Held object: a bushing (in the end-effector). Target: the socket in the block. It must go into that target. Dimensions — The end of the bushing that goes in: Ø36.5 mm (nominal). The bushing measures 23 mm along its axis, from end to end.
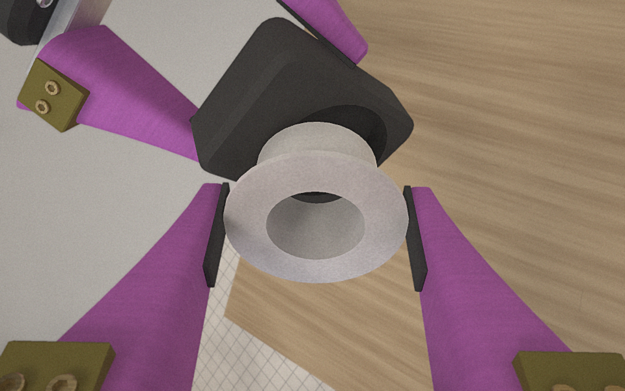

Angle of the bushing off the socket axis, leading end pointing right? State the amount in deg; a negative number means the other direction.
+15.4
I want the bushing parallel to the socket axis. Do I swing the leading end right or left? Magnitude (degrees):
left, 15.4 degrees
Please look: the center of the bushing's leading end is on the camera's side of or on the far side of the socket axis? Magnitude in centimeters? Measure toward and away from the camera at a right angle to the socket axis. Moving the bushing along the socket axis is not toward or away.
camera's side, 0.3 cm
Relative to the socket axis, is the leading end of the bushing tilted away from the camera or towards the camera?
away
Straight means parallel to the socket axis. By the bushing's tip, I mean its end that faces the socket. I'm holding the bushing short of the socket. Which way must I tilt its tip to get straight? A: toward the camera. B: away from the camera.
A
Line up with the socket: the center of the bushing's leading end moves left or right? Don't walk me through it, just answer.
right
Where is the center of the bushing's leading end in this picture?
(316, 172)
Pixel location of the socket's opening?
(331, 154)
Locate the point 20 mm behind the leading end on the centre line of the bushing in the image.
(315, 219)
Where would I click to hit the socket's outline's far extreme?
(345, 187)
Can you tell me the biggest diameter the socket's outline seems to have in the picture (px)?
122 px
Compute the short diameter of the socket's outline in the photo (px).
81 px
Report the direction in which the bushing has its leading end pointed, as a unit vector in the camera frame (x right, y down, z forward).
[0.02, -0.69, 0.73]
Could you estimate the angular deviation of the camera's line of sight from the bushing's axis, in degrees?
40.2 degrees
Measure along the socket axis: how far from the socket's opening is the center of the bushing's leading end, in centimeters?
0.7 cm
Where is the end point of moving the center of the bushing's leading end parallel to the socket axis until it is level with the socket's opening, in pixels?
(310, 157)
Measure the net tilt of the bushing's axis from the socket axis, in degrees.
19.8 degrees
